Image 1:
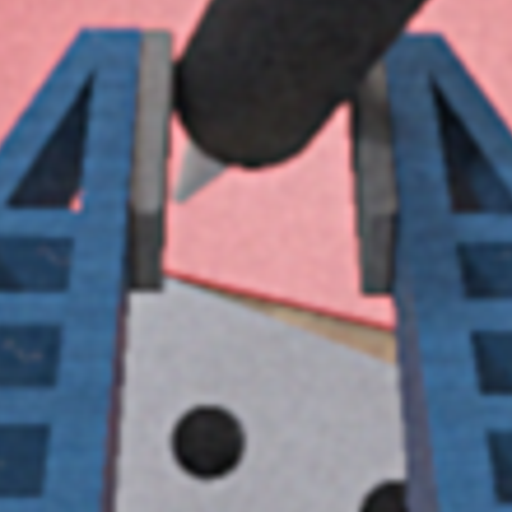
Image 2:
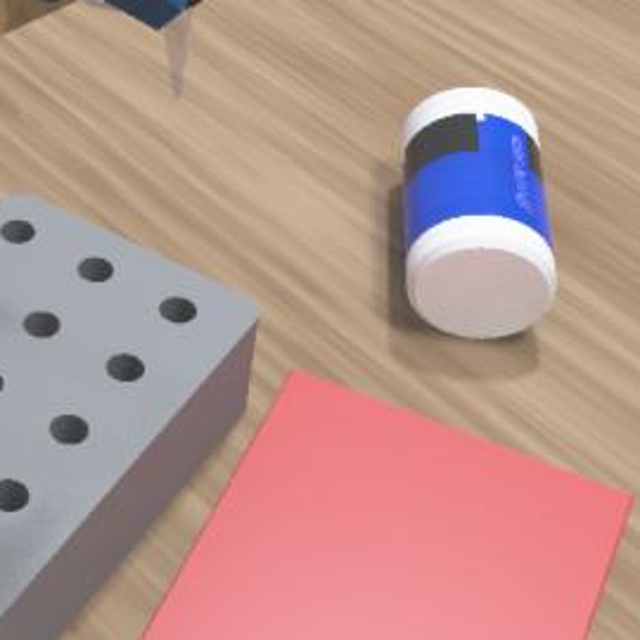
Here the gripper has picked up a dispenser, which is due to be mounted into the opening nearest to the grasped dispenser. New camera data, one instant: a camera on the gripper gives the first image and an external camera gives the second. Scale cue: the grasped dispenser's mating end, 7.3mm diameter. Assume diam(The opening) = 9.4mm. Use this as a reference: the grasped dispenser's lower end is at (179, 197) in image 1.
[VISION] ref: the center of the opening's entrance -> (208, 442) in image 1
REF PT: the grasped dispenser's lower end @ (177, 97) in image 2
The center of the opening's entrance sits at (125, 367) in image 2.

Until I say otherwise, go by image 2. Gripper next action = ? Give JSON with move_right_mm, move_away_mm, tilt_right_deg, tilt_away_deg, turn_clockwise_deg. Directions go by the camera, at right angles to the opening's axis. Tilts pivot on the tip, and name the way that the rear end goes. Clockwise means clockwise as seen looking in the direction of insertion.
{"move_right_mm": -7.1, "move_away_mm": -1.5, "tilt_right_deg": 3, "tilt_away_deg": 10, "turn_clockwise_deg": 0}
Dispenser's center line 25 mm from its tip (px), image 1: (230, 120)
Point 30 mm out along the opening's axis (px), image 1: (207, 394)
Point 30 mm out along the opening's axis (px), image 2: (131, 279)
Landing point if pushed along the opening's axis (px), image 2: (155, 366)
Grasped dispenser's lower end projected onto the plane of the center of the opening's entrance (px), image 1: (189, 386)

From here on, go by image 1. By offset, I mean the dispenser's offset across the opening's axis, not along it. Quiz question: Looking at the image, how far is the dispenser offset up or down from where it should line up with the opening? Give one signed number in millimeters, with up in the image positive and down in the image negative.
+6.9 mm

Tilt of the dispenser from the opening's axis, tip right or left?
Left

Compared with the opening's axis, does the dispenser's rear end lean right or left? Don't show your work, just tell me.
Right

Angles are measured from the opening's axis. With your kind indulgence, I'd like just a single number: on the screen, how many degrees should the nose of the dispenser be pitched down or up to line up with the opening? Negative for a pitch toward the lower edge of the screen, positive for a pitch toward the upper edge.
-2°

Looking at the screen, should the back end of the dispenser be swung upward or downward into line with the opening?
upward
